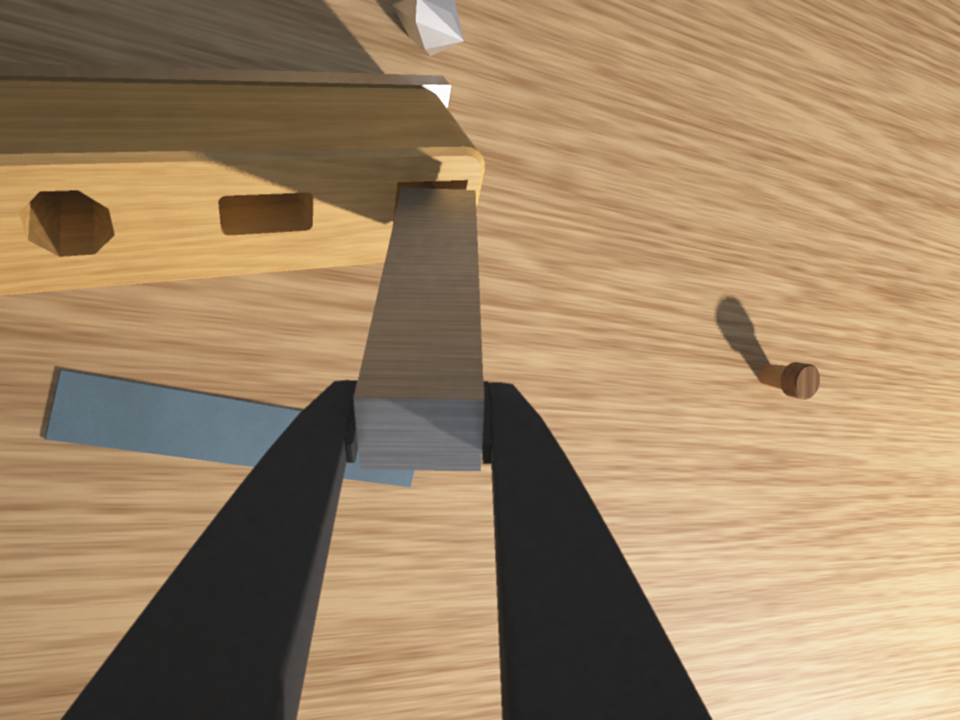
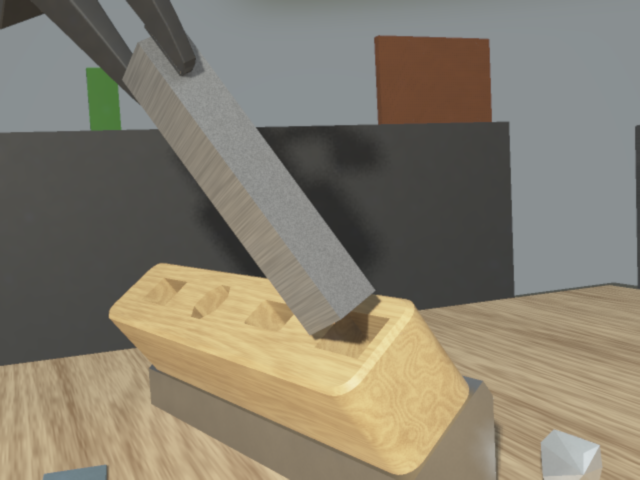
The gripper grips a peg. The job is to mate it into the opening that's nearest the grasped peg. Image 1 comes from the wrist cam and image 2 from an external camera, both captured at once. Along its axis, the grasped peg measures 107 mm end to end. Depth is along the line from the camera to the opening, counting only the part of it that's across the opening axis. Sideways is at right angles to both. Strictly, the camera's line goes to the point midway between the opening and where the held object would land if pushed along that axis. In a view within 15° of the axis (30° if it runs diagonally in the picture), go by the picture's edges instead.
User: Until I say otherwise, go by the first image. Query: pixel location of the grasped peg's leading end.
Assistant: [438, 215]

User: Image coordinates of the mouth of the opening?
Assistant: [429, 205]

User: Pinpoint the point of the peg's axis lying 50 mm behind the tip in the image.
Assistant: [432, 289]

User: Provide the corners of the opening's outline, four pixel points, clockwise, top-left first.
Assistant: [397, 182], [468, 179], [459, 226], [391, 231]

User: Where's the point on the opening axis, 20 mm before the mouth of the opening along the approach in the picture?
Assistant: [451, 242]

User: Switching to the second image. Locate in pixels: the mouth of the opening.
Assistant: [351, 333]

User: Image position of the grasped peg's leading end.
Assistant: [341, 313]

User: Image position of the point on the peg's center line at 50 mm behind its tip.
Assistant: [251, 190]

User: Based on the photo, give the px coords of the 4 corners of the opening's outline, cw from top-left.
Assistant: [345, 310], [390, 318], [357, 359], [314, 347]

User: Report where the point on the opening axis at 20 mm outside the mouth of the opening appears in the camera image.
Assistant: [319, 290]

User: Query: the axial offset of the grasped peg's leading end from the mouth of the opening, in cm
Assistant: 0.78 cm

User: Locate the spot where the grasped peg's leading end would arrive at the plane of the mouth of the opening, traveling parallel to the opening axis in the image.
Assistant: [353, 329]

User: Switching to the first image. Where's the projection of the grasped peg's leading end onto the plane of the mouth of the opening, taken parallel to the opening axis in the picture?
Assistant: [430, 201]

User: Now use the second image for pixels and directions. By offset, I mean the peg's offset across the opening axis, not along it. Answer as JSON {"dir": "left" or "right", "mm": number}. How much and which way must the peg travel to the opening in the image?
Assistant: {"dir": "left", "mm": 1.4}

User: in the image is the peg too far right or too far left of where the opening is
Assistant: too far right

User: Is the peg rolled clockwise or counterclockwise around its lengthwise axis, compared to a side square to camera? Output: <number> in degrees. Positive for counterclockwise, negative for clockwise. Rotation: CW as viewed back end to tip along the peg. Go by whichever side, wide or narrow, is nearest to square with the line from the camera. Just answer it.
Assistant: 31

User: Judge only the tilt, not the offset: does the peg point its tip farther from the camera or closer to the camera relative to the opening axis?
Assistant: Closer

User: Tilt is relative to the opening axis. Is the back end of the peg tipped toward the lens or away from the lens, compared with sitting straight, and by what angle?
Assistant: Away from the lens, 25°

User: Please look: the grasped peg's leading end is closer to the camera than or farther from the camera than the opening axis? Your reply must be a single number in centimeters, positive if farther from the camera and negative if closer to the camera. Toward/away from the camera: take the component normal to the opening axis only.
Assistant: 0.06

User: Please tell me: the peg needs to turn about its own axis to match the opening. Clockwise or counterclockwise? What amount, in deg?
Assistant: Clockwise, 6 deg

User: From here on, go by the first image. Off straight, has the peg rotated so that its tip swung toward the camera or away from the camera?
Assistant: Away from the camera

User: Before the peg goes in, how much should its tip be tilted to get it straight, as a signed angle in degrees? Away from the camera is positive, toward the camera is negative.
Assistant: -22°
